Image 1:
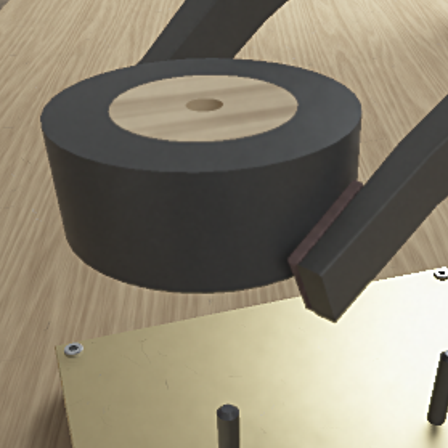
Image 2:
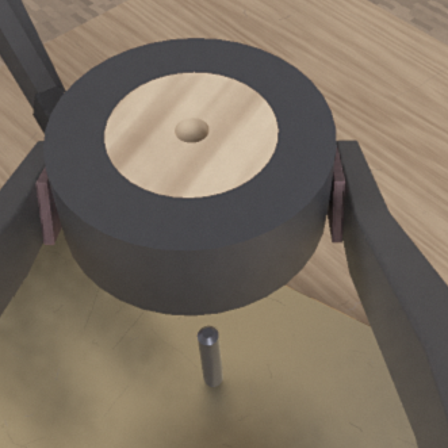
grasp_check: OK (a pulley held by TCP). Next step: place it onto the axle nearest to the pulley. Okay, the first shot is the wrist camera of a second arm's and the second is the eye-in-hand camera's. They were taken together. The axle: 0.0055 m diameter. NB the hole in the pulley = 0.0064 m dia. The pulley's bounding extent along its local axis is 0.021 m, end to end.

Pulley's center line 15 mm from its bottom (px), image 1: (207, 139)
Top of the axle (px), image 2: (207, 332)
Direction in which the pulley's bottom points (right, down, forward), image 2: [-0.03, 0.69, 0.72]
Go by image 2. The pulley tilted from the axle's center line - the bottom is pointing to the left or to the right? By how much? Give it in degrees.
2° left
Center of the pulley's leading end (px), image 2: (196, 201)
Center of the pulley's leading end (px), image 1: (212, 215)
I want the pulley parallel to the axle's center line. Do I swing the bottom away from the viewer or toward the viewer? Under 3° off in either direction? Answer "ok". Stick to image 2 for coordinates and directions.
ok
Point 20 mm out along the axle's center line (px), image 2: (202, 290)
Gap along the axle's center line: 0.052 m
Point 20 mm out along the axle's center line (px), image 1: (225, 344)
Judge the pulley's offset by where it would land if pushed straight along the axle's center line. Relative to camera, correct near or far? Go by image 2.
Near
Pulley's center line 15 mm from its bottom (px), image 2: (193, 152)
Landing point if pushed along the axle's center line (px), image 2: (211, 329)
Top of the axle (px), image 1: (227, 408)
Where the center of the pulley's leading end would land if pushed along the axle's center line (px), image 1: (221, 409)
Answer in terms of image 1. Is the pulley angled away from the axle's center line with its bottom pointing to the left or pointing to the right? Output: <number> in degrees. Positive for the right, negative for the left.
1
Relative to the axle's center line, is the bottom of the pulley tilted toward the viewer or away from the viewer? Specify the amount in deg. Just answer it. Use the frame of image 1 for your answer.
1° toward
